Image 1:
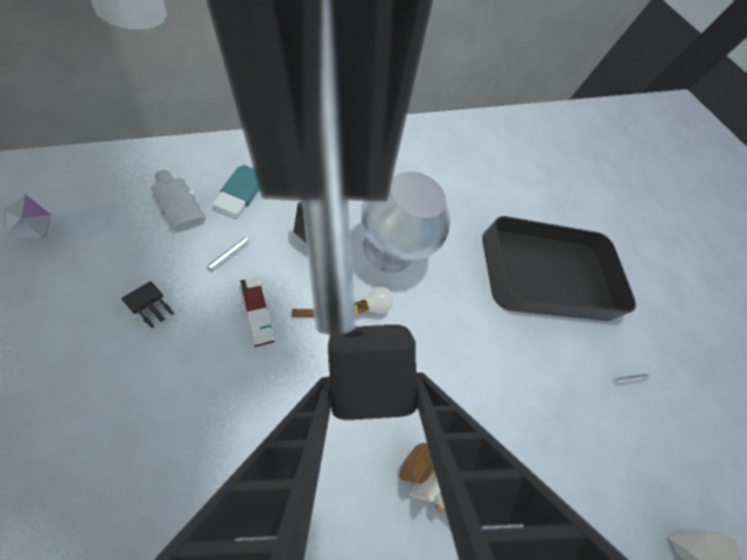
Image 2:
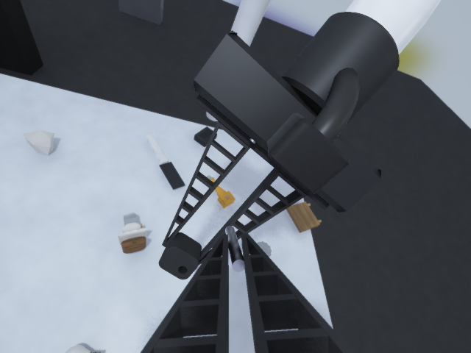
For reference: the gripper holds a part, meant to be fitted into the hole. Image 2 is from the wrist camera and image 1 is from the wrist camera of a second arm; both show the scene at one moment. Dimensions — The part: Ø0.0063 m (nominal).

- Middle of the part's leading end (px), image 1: (335, 325)
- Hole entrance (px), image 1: (353, 333)
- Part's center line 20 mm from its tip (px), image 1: (325, 193)
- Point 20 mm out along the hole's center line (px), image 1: (350, 275)
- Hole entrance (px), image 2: (182, 270)
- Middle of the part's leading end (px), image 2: (229, 230)
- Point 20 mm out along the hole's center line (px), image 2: (177, 289)
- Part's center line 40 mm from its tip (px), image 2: (238, 263)
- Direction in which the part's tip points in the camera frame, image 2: [-0.12, -0.16, 0.98]
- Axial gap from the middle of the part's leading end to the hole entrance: 21 mm
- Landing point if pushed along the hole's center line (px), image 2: (229, 216)
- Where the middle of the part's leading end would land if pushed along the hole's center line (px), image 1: (343, 449)
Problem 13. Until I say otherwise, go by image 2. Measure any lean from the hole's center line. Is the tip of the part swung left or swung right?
It's swung left.
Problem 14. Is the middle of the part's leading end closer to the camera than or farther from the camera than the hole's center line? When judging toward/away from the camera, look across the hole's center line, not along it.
Closer
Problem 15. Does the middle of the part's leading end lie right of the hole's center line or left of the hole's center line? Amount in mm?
Right, 28 mm
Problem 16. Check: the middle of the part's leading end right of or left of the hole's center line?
Right
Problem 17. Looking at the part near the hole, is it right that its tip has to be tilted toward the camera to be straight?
Yes
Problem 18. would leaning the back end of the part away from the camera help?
yes
